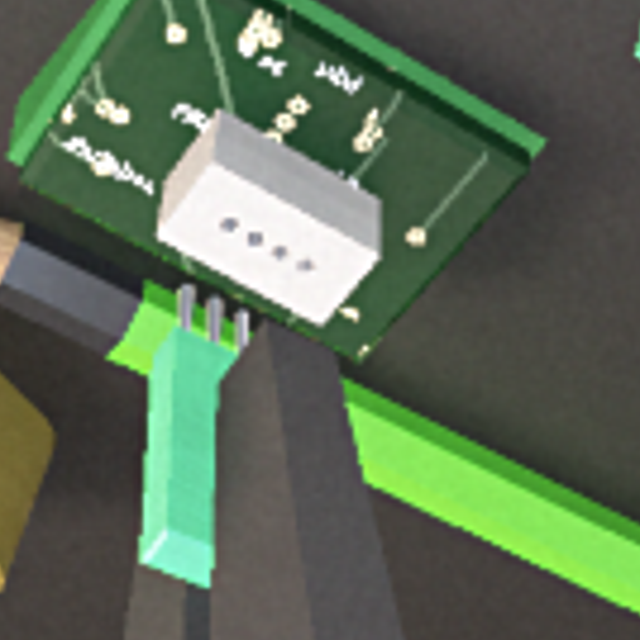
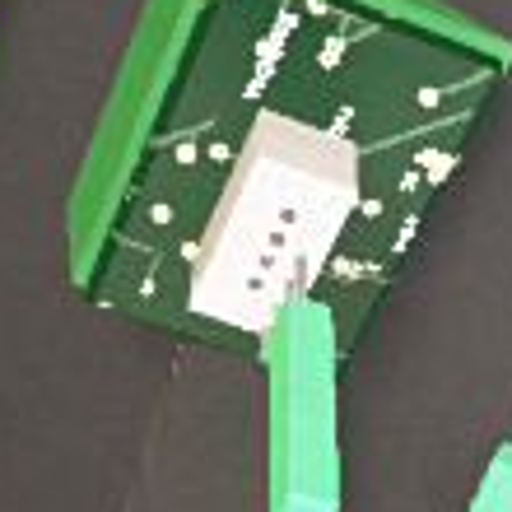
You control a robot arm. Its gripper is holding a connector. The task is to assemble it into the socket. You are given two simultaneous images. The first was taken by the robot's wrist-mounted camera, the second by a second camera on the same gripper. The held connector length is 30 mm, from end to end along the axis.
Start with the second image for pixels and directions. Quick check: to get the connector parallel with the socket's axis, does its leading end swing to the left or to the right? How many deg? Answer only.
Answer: Right, 1°
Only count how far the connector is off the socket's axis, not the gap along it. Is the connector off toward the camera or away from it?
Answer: toward
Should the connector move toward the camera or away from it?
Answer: away
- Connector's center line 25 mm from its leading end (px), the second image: (283, 506)
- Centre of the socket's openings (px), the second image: (271, 251)
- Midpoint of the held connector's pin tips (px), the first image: (228, 308)
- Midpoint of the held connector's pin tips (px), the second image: (283, 294)
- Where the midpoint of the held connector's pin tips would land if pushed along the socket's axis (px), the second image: (285, 223)
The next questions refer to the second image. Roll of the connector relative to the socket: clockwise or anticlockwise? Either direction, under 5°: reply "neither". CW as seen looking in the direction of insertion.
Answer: neither
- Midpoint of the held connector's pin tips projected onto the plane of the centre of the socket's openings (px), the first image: (237, 229)
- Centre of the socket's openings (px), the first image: (268, 246)
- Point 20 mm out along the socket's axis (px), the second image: (265, 387)
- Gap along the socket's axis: 11.1 mm
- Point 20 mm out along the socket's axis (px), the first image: (255, 397)
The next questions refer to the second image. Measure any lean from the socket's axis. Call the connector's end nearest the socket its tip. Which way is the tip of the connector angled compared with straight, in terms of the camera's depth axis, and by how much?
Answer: Toward the camera, 3°
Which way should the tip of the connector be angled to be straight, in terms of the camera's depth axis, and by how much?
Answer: Away from the camera, 3°
